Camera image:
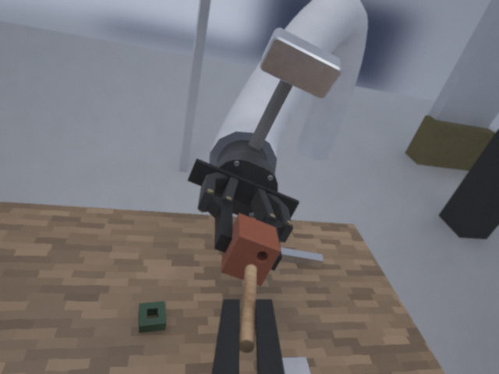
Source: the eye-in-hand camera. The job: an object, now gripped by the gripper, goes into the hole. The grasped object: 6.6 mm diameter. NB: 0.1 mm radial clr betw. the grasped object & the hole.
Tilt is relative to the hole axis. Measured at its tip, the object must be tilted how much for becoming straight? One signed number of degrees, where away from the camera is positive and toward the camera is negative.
-4°

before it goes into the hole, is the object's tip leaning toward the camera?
no

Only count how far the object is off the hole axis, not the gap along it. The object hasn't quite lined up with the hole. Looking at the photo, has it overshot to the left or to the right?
It has overshot to the left.

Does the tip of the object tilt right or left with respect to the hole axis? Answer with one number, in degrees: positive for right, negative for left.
+4

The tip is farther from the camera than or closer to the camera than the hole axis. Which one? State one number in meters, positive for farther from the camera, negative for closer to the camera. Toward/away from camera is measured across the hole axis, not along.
-0.0008

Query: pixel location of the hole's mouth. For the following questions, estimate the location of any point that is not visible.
(262, 256)

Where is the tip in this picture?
(250, 269)

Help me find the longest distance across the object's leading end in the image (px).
12 px

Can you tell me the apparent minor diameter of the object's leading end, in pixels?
10 px

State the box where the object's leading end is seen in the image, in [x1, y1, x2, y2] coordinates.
[245, 264, 256, 274]

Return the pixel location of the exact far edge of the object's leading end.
(251, 274)

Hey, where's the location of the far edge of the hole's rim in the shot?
(262, 261)

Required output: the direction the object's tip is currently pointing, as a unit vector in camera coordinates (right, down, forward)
[0.04, -0.31, 0.95]

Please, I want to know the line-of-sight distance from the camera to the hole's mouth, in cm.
20.5 cm

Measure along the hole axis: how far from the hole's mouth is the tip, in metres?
0.0129 m

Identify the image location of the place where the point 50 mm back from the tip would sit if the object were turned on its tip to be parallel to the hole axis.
(256, 340)

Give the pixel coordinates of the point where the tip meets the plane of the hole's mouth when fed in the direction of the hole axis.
(250, 256)
